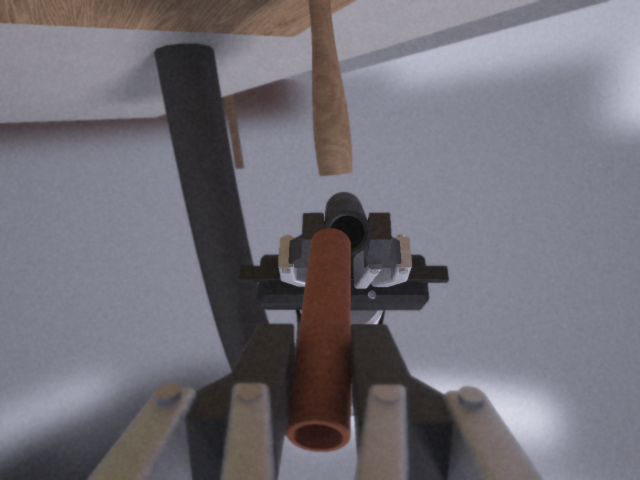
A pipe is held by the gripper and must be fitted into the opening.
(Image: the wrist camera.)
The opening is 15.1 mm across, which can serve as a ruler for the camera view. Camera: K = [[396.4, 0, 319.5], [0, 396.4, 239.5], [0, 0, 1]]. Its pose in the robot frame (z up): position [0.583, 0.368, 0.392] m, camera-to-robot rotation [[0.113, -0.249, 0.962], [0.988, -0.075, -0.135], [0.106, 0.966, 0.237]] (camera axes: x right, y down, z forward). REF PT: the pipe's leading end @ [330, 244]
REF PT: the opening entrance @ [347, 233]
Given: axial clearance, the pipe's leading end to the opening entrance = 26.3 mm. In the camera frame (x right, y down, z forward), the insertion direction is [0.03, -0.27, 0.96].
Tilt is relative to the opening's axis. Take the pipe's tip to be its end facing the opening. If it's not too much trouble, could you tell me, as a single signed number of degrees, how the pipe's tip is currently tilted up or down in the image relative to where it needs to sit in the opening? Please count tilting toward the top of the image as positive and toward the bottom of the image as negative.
+21.3°
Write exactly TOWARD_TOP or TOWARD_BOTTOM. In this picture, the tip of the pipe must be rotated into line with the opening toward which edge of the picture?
TOWARD_BOTTOM
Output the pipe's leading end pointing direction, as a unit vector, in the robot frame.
[0.92, 0.00, -0.38]
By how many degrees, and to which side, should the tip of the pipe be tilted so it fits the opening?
2.0° to the left
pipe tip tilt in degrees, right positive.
2.0
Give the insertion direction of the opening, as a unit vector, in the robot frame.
[1.00, -0.08, -0.03]
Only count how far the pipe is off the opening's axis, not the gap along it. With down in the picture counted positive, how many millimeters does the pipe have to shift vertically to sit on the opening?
2.5 mm
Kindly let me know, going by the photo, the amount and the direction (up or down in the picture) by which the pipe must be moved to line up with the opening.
Down, 2.5 mm
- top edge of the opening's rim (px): [347, 216]
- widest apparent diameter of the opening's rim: 35 px
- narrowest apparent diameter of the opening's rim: 33 px
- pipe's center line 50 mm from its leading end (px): [323, 358]
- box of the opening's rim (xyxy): [330, 216, 364, 249]
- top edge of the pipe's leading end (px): [330, 228]
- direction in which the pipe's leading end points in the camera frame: [0.06, -0.60, 0.80]
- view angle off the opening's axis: 14.6 deg
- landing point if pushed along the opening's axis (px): [330, 227]
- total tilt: 21.4 deg
